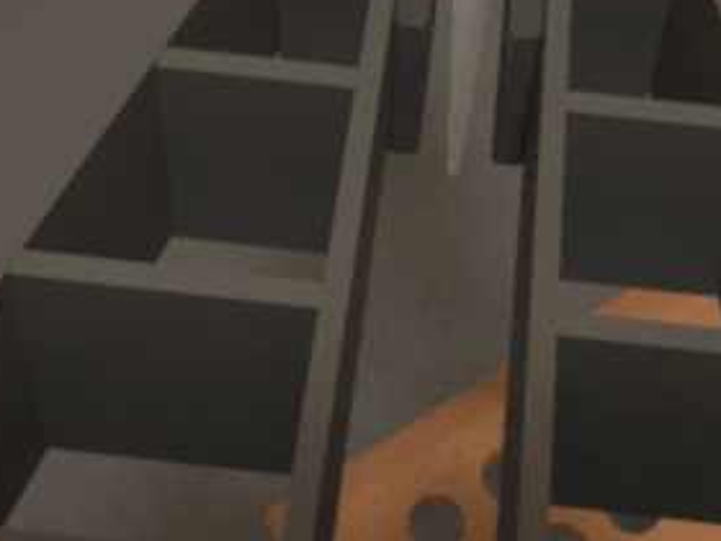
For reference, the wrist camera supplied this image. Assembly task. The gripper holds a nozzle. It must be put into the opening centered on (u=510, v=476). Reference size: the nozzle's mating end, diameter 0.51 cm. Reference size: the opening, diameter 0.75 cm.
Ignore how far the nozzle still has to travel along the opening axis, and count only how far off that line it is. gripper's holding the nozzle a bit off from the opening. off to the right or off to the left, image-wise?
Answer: to the left
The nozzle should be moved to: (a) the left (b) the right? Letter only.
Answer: b
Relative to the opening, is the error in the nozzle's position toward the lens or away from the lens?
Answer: Away from the lens
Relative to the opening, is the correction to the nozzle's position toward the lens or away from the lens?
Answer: Toward the lens
